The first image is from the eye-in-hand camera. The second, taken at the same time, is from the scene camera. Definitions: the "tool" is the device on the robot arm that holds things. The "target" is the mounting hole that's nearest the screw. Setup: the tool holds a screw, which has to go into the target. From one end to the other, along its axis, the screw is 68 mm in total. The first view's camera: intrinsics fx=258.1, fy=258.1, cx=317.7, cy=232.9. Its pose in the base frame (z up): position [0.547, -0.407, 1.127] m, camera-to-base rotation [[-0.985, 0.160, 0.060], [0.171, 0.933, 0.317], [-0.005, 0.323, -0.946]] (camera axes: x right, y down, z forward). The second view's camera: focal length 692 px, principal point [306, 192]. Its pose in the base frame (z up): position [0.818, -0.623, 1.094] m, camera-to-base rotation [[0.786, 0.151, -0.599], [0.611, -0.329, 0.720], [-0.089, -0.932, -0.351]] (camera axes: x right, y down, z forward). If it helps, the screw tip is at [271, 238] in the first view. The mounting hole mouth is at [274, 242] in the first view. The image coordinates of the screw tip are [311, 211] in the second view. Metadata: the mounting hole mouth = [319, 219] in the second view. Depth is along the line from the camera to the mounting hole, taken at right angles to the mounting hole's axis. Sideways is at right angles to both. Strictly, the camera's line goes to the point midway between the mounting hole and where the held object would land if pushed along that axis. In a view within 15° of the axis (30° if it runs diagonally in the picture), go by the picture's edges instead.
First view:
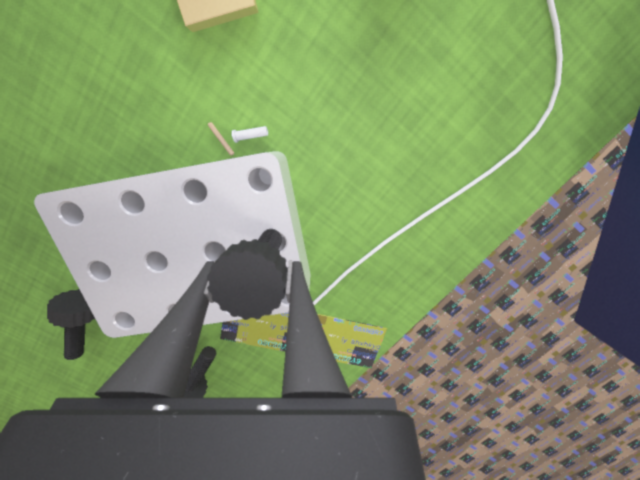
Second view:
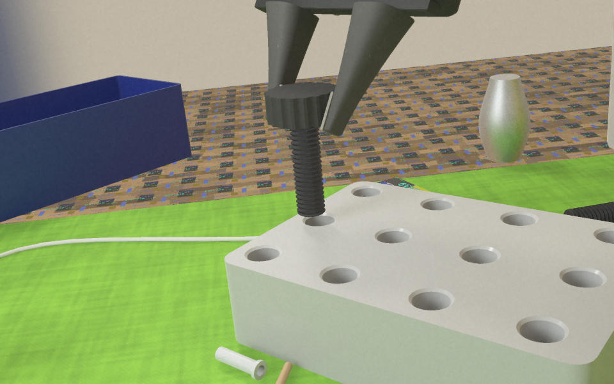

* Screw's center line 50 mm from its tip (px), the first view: [255, 269]
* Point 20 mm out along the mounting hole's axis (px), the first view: [270, 253]
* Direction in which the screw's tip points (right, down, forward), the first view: [0.01, -0.33, 0.94]
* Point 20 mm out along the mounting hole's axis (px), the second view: [316, 186]
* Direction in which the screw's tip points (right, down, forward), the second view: [0.08, 0.93, 0.35]
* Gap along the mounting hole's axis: 6.8 mm
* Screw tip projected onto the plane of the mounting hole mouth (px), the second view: [312, 223]
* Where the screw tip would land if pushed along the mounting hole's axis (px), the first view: [273, 235]
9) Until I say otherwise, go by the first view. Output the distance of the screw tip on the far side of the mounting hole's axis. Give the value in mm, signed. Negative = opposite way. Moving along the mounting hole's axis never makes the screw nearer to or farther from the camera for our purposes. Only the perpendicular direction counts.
-5.2
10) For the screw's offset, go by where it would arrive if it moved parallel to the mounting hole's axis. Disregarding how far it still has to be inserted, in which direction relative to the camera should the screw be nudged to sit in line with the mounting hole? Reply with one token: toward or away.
away
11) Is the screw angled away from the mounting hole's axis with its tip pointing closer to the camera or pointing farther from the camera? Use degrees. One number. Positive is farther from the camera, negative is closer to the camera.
0
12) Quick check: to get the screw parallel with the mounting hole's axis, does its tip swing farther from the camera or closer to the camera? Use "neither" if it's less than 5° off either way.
neither
